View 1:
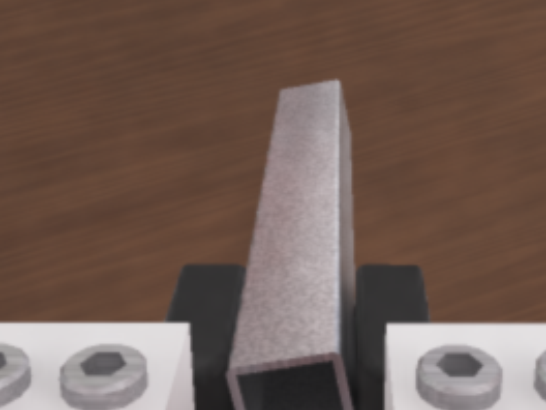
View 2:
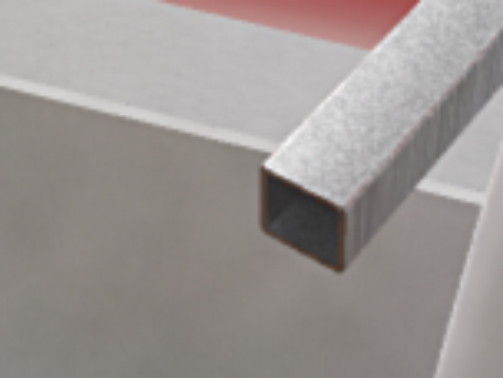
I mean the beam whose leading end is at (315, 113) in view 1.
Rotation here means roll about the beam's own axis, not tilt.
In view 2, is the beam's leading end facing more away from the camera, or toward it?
toward

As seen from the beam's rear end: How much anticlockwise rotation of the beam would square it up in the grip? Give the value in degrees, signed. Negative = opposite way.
-10.5

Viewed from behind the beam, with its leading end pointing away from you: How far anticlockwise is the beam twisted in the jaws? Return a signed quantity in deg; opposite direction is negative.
+10.5
